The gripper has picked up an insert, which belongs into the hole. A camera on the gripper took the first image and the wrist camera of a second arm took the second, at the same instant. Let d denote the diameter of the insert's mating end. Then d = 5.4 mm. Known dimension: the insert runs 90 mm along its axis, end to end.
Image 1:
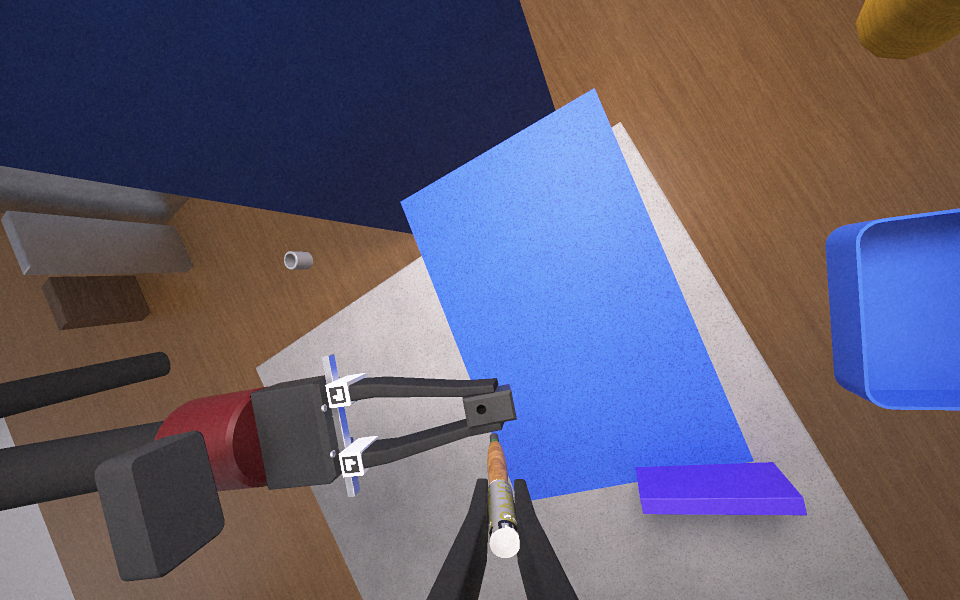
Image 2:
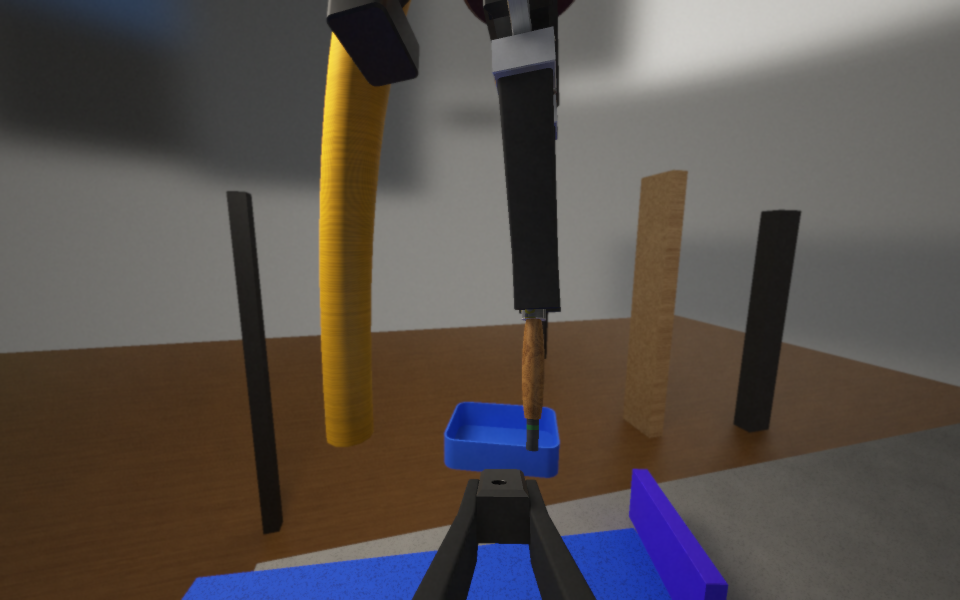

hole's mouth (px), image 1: (481, 409)
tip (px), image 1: (494, 437)
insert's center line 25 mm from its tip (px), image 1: (496, 456)
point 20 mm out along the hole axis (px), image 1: (481, 420)
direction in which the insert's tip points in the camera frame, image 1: [-0.01, -0.04, 1.00]
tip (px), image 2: (532, 449)
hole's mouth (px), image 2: (499, 482)
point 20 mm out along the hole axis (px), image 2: (498, 431)
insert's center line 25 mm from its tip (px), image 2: (533, 391)
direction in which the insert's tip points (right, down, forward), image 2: [-0.04, 0.98, -0.19]
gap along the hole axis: 11.7 mm
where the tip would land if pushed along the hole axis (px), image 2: (533, 478)
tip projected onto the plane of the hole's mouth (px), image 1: (493, 430)
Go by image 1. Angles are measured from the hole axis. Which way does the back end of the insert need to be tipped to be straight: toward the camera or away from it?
The back end needs to be tipped toward the camera.
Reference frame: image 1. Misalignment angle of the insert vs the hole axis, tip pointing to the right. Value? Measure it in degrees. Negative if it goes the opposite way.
0
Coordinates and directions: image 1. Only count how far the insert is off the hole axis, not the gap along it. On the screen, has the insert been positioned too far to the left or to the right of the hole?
It has been positioned too far to the right.
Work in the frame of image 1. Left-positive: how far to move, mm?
6.9 mm
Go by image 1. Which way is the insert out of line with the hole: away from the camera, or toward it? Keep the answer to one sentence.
It is out of line away from the camera.
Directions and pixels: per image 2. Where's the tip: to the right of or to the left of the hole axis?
right
